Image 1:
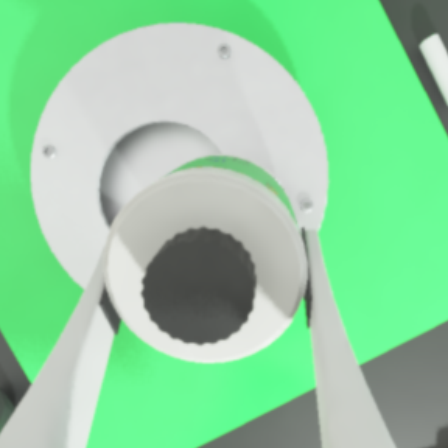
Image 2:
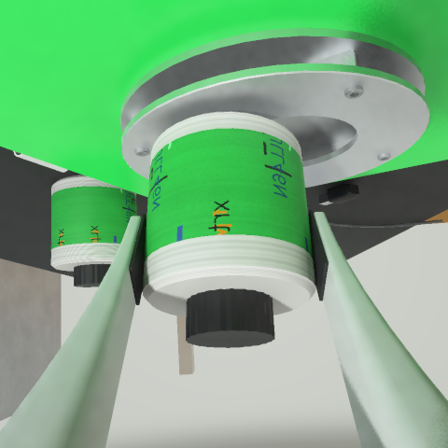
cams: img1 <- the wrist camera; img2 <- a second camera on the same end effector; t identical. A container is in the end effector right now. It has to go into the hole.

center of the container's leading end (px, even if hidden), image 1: [224, 225]
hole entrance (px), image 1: [164, 191]
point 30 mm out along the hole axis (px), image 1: [138, 185]
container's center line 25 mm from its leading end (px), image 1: [217, 244]
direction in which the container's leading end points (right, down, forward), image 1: [-0.02, -0.31, 0.95]
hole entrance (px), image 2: [286, 147]
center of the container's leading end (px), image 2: [226, 157]
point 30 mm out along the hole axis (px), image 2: [293, 220]
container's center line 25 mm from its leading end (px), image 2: [227, 218]
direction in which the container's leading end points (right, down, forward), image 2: [-0.02, -0.91, 0.41]
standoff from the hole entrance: 7.8 mm
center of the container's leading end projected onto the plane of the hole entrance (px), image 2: [224, 137]
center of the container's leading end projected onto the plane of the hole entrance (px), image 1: [226, 225]
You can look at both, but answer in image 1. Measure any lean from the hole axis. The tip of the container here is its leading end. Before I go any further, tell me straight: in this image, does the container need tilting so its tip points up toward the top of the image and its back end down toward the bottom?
No
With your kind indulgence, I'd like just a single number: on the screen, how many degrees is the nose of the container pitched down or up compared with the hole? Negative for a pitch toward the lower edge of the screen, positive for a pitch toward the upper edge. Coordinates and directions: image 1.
+13.5°
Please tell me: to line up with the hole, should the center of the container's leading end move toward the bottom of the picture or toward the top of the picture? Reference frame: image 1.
up
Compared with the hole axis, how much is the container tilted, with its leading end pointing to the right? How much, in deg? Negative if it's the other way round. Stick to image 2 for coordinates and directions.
+1.3
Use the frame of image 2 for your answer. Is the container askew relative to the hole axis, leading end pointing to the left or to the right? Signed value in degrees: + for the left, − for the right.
-1.3
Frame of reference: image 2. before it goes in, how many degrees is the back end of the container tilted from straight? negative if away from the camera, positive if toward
+13.8°
